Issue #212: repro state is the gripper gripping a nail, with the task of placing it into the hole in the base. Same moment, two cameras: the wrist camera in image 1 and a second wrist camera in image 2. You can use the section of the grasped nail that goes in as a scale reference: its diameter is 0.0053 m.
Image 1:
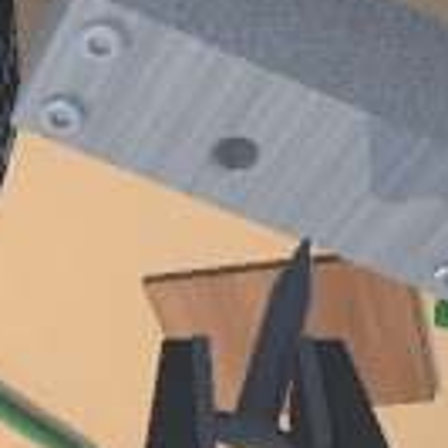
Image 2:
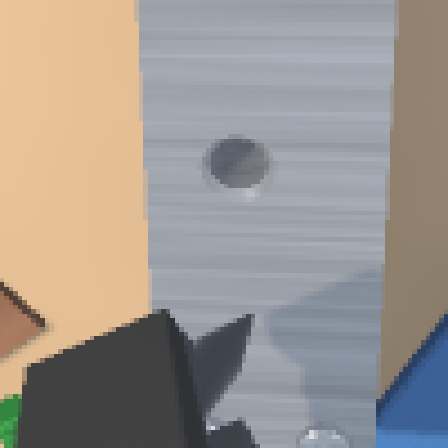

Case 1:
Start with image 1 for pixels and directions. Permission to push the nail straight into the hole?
No. Swing the nail's tail end 13° right and 18° closer to the camera, pivoting on its tip. Shift the nail 9 mm left and 3 mm closer to the camera. Then push it straight in.
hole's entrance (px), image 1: (237, 157)
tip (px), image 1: (306, 239)
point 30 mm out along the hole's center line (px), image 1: (225, 334)
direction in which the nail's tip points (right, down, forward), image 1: [0.31, -0.82, 0.48]
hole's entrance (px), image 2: (237, 168)
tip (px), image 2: (250, 316)
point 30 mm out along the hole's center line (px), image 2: (217, 361)
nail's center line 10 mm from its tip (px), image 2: (206, 371)
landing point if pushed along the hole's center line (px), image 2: (256, 244)
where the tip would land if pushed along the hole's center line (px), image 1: (306, 175)
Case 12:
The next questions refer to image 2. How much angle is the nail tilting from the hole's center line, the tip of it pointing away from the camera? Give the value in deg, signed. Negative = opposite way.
2
